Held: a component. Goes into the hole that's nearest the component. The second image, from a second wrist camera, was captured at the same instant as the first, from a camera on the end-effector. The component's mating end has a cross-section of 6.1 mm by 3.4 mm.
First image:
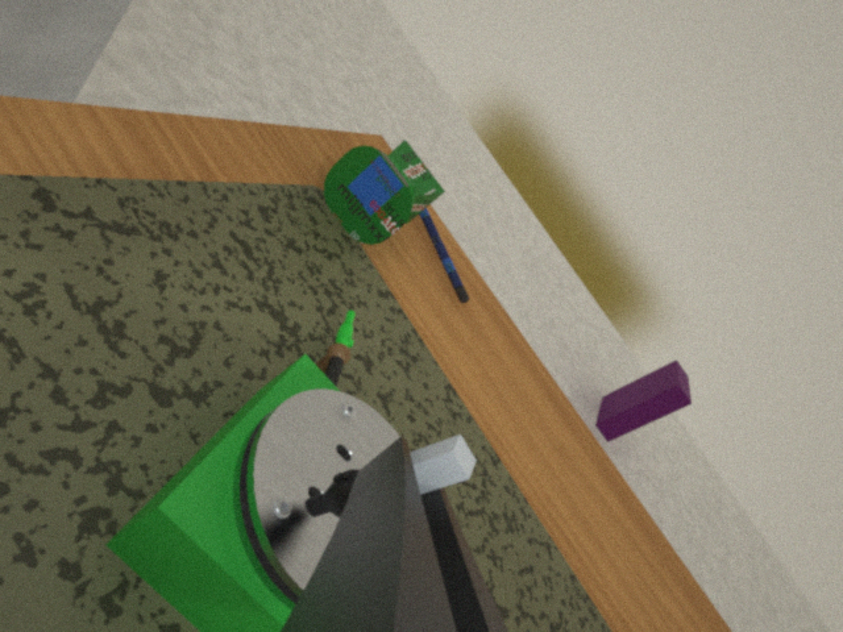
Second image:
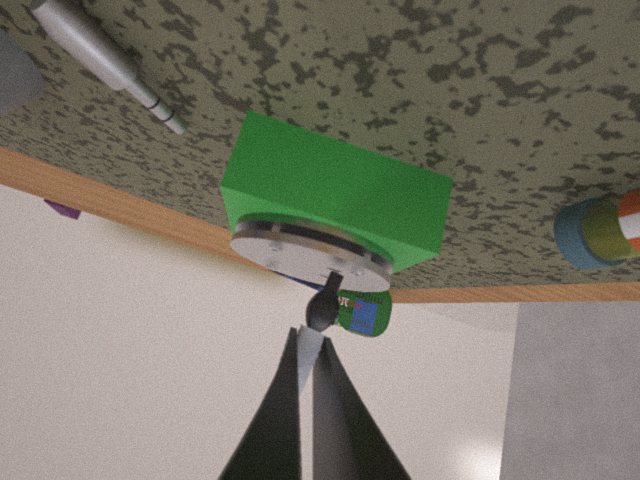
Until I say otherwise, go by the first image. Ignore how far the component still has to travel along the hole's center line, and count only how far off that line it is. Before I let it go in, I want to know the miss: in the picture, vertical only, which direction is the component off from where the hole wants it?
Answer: Down
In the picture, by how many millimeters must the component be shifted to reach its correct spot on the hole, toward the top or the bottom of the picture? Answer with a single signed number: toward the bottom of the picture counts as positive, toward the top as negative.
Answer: -2.2 mm
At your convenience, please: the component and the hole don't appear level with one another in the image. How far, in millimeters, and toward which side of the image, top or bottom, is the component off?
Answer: Toward the bottom, 2.2 mm
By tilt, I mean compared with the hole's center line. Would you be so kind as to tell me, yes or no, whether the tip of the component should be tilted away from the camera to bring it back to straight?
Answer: Yes
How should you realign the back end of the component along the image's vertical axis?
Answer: Tilt it up
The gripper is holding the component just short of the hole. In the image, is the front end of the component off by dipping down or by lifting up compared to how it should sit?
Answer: up
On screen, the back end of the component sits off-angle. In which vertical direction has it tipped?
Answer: Down
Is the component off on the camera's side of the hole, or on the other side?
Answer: the camera's side
